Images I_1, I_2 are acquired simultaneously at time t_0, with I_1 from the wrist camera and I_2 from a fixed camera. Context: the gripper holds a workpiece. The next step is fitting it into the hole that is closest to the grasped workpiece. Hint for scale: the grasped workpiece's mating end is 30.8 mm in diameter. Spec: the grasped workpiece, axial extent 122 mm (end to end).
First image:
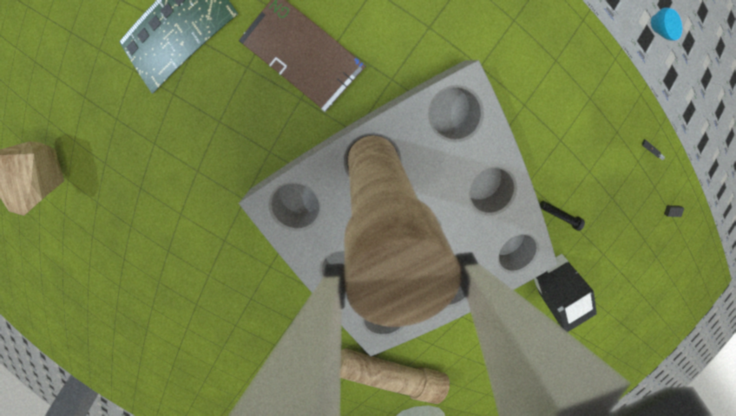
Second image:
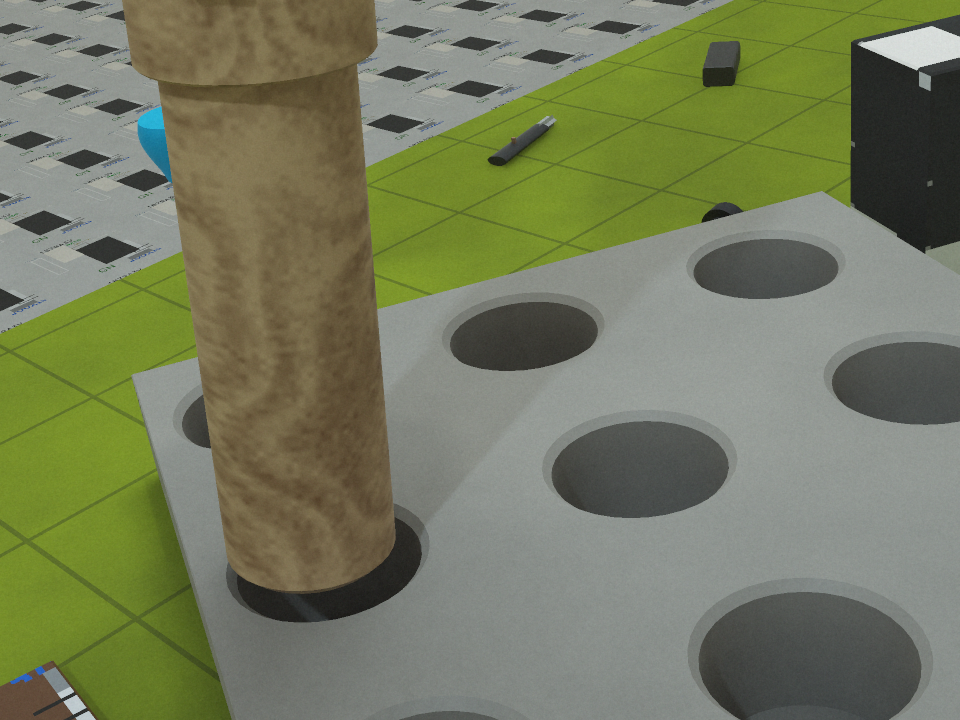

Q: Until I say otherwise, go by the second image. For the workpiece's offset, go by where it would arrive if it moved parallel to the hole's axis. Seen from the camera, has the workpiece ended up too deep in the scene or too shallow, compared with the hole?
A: Too deep
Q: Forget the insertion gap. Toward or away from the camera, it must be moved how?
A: Toward the camera
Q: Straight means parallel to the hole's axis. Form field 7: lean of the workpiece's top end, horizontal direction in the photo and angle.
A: Right, 4.8°
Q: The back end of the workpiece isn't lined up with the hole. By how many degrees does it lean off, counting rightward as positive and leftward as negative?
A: +4.8°
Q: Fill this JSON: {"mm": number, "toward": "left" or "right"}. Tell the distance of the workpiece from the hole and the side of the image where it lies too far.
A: {"mm": 2.5, "toward": "left"}
